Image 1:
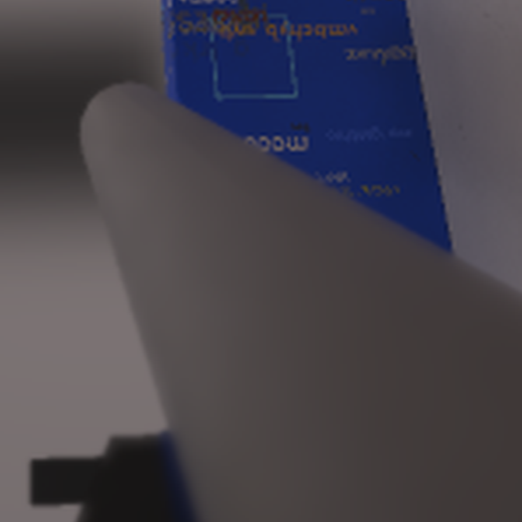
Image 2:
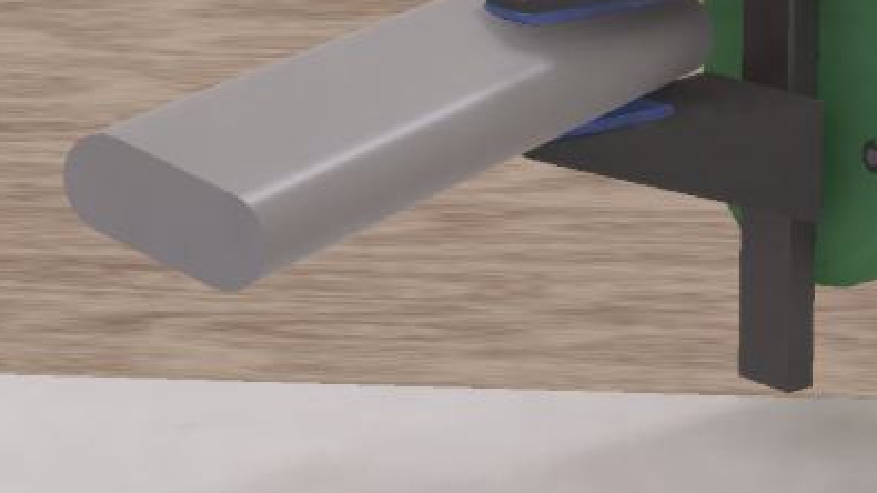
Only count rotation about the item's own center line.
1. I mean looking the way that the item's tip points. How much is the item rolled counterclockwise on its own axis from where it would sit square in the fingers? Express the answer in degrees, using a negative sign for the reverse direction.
17

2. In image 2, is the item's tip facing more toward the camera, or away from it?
Toward

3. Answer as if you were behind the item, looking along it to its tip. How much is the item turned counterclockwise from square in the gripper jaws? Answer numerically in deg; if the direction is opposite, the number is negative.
17

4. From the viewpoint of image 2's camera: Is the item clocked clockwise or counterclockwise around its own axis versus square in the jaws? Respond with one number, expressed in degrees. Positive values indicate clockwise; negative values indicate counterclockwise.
17

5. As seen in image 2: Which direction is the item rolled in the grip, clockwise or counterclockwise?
Clockwise
